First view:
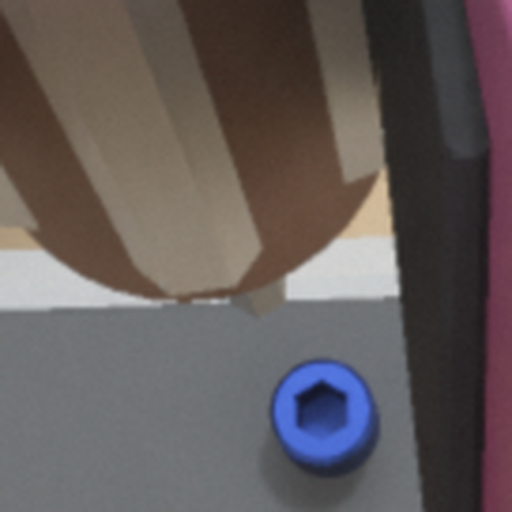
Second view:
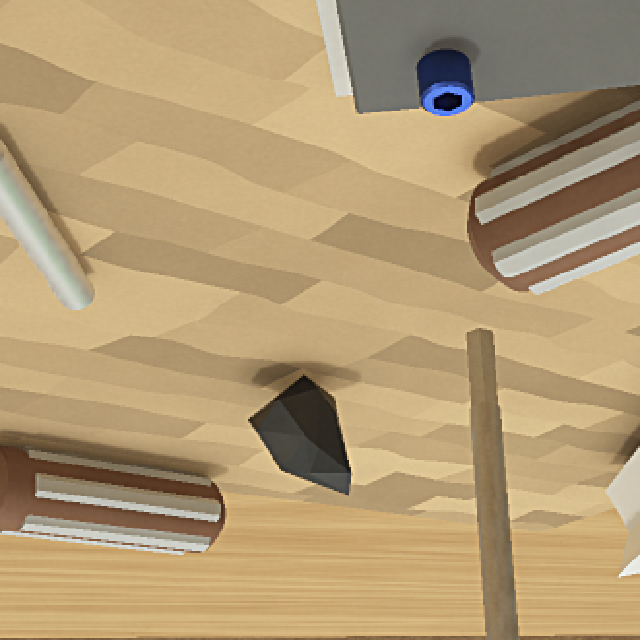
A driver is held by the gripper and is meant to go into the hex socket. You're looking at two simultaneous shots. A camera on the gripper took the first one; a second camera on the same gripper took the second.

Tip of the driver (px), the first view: [257, 287]
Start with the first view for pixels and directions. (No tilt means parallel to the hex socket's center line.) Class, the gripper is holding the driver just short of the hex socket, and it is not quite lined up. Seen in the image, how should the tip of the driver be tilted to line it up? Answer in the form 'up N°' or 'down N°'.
down 2°
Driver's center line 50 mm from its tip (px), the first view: [175, 59]
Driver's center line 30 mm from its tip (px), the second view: [497, 570]
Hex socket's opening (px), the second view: [447, 101]
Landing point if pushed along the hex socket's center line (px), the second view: [452, 103]
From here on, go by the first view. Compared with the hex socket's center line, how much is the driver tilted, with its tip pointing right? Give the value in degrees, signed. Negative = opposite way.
-2
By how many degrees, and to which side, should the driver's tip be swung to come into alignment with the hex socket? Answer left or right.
2 degrees, right
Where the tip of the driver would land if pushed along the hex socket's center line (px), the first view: [313, 402]
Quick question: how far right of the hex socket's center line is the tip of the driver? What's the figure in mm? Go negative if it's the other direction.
-0.5
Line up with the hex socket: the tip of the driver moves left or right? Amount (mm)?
Right, 0.5 mm
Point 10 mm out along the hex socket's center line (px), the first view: [306, 378]
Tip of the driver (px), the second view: [479, 334]
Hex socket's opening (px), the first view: [321, 410]
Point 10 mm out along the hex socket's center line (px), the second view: [455, 168]
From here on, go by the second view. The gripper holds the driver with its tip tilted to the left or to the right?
The tip is tilted to the right.
